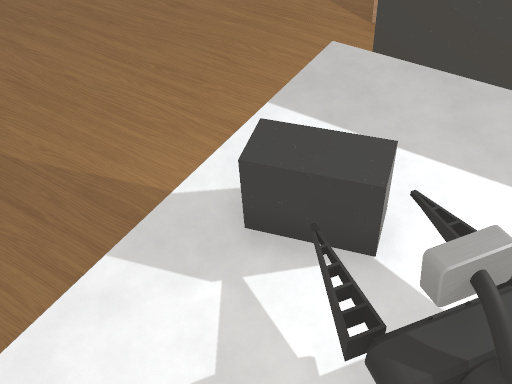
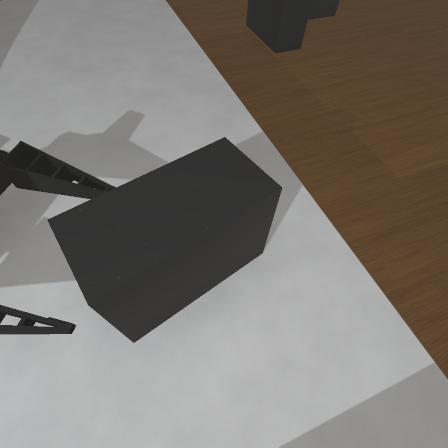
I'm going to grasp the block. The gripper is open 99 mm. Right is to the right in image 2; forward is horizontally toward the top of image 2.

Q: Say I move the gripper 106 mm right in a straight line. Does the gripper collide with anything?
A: Yes
